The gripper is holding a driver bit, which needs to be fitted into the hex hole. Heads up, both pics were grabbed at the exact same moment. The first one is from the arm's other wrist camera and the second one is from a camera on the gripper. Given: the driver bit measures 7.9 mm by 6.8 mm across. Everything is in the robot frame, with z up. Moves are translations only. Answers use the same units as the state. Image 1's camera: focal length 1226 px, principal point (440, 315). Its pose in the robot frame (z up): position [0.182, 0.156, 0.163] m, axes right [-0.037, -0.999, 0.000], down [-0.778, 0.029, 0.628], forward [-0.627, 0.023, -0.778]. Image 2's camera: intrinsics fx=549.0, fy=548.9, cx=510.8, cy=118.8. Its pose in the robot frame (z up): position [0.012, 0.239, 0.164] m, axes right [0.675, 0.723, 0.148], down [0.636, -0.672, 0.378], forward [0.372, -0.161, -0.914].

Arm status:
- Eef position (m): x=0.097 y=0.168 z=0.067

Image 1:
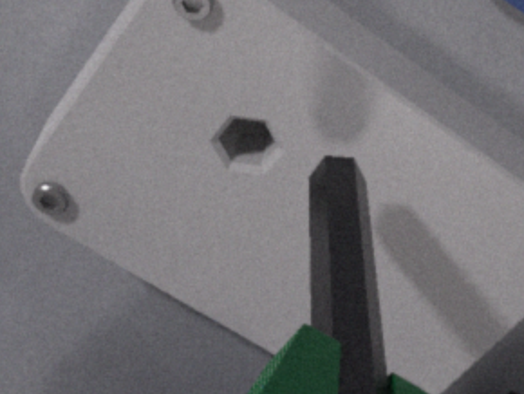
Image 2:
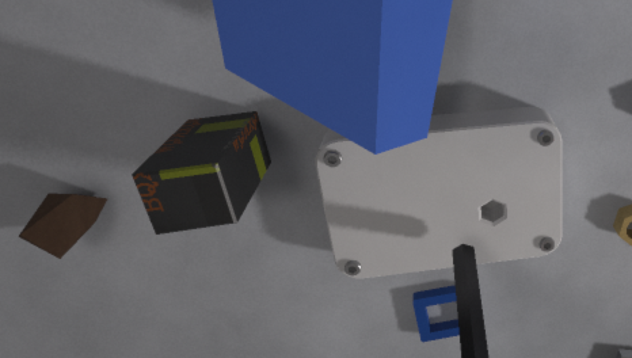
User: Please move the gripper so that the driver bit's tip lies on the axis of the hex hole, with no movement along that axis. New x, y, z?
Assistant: x=0.098 y=0.181 z=0.067
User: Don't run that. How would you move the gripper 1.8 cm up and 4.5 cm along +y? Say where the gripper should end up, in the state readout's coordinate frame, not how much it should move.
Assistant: x=0.097 y=0.213 z=0.085
